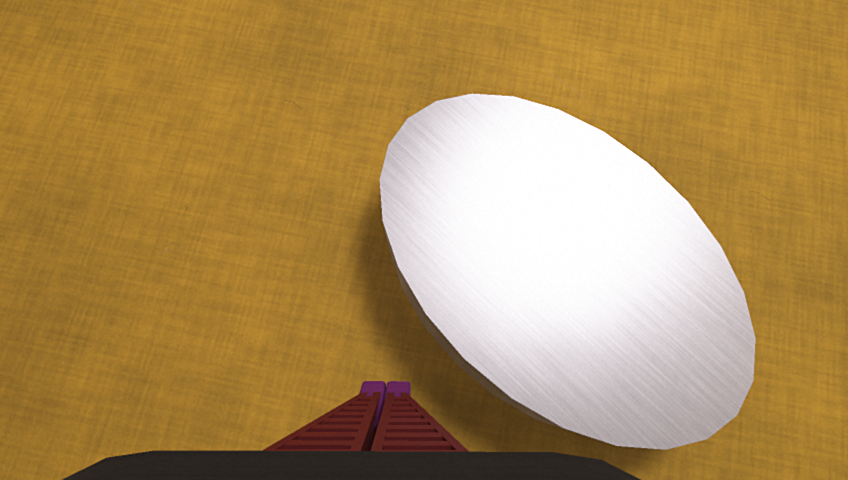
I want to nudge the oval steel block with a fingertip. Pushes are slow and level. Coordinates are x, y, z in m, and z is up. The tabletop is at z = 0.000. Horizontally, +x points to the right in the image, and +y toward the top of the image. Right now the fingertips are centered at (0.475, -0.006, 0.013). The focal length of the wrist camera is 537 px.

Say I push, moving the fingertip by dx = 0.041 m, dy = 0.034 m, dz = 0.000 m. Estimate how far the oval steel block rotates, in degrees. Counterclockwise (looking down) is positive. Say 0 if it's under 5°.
0

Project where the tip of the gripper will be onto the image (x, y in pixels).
(516, 298)

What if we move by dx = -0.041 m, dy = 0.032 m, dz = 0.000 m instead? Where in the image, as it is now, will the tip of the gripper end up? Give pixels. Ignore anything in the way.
(261, 306)

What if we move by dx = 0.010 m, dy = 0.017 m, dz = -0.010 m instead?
(420, 354)
